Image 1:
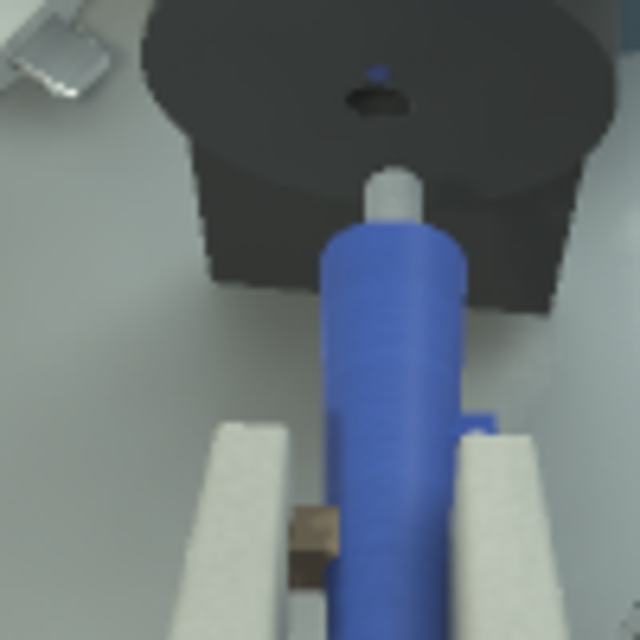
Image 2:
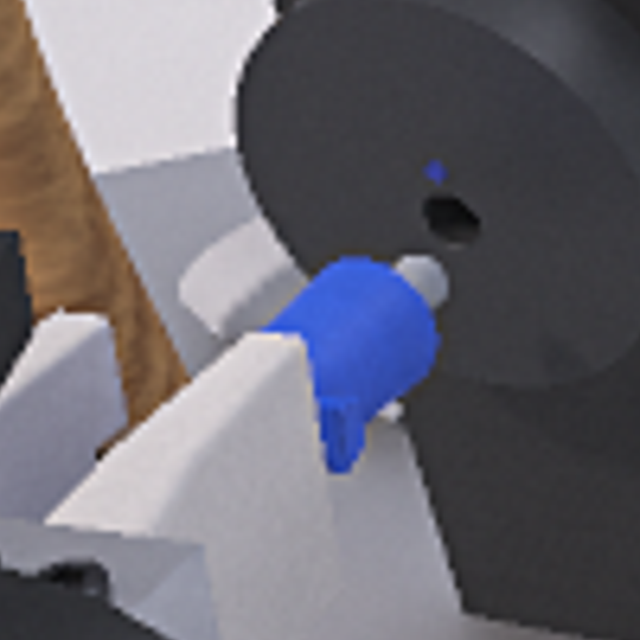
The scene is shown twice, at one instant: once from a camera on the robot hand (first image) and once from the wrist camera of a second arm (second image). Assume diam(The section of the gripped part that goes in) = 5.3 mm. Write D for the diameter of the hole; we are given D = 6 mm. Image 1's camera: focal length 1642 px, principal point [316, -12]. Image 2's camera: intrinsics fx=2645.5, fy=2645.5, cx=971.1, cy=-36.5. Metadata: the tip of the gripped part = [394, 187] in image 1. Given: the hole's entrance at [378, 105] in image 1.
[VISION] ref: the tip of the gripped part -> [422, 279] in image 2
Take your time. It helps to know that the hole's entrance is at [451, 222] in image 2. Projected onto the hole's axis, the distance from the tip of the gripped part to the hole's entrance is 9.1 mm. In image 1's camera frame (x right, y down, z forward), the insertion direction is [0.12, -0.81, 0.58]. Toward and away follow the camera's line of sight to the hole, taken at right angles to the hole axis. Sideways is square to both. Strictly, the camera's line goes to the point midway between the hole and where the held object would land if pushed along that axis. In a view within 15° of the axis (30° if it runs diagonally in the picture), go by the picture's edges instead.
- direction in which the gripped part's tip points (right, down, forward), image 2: [0.30, -0.33, 0.89]
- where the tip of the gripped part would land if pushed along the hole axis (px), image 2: [472, 220]
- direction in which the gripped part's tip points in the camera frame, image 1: [0.05, -0.67, 0.74]
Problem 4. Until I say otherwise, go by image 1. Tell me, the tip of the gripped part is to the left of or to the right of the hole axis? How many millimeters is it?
right, 2.3 mm
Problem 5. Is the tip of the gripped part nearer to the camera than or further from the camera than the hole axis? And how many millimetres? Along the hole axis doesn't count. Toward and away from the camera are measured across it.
nearer, 0.6 mm
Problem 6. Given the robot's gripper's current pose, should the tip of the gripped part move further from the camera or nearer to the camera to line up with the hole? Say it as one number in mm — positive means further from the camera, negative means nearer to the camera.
0.6
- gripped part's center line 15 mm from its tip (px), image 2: [338, 355]
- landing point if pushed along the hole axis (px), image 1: [403, 104]
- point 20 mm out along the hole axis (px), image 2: [338, 356]
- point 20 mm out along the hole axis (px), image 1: [357, 295]
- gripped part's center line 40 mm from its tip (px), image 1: [388, 593]
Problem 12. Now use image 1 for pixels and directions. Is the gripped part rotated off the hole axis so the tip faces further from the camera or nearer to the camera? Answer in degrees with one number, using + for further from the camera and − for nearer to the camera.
13
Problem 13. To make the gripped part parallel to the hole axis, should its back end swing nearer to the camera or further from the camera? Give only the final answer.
further
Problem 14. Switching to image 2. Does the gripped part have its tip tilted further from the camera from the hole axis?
yes
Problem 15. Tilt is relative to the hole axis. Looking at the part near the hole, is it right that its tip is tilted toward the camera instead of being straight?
No
